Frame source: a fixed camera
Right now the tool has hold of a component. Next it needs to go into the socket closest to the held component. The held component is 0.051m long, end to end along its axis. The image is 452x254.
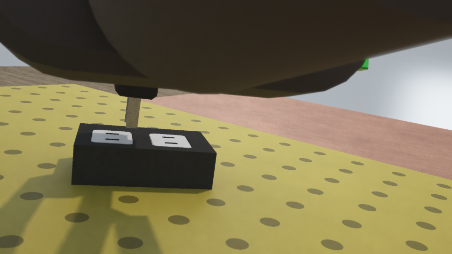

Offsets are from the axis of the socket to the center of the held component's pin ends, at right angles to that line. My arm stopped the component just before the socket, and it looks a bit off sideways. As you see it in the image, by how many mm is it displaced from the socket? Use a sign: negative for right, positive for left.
-9.6 mm
